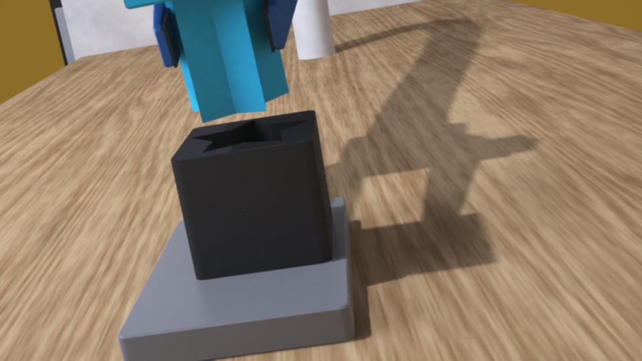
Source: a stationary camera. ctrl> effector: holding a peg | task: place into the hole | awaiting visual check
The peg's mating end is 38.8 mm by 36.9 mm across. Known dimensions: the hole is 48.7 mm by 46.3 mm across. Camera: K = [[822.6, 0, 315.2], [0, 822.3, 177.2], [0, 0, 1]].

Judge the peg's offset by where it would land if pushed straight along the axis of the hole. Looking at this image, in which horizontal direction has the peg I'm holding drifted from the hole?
To the left.

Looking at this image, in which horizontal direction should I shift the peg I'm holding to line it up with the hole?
To the right.

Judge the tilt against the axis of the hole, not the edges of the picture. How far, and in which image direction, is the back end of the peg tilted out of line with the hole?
3° to the left

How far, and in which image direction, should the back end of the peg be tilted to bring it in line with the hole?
3° to the right

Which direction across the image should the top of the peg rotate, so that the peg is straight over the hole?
Right

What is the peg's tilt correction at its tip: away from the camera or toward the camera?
The tip needs 3° toward the camera.

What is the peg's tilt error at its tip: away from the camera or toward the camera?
The tip is off by 3° away from the camera.

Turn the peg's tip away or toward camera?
toward
